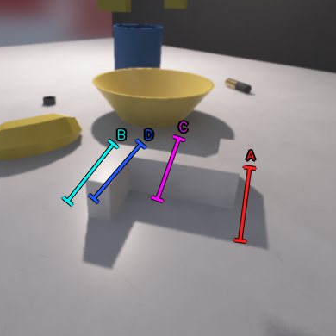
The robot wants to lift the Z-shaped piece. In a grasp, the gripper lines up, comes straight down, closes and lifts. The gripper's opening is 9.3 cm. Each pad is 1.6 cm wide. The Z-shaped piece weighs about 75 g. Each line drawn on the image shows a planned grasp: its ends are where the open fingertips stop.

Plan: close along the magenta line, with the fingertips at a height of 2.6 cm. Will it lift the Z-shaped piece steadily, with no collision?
Yes
